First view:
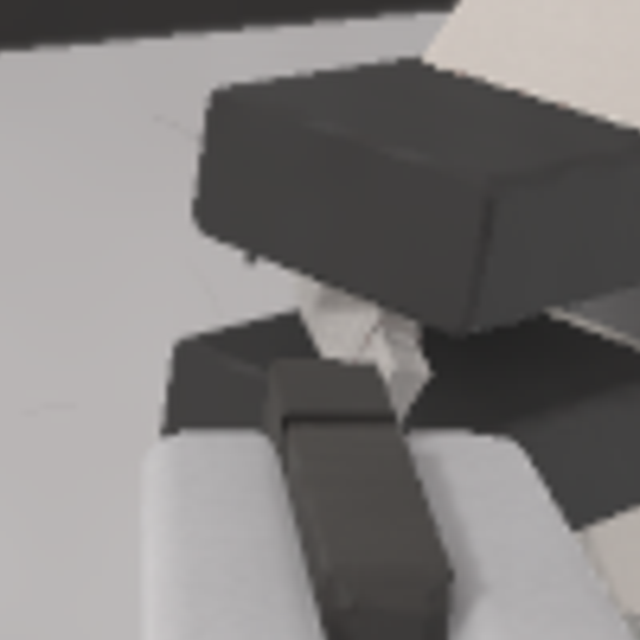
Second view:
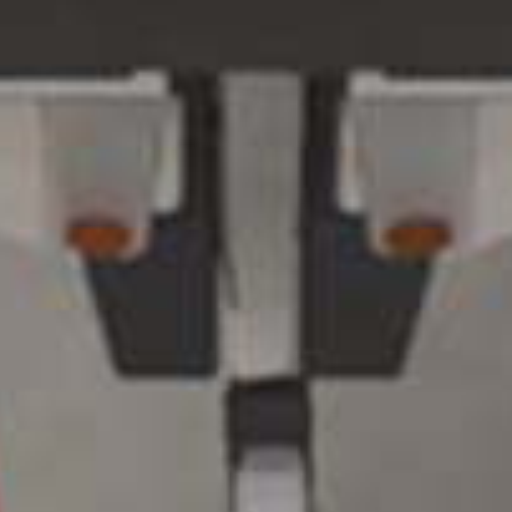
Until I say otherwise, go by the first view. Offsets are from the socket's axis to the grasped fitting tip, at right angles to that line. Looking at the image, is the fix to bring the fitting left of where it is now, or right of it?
The fix is to bring it left.
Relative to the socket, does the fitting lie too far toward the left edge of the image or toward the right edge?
It lies too far toward the right edge.
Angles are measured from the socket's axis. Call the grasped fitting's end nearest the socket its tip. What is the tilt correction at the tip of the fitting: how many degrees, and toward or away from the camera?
3° away from the camera
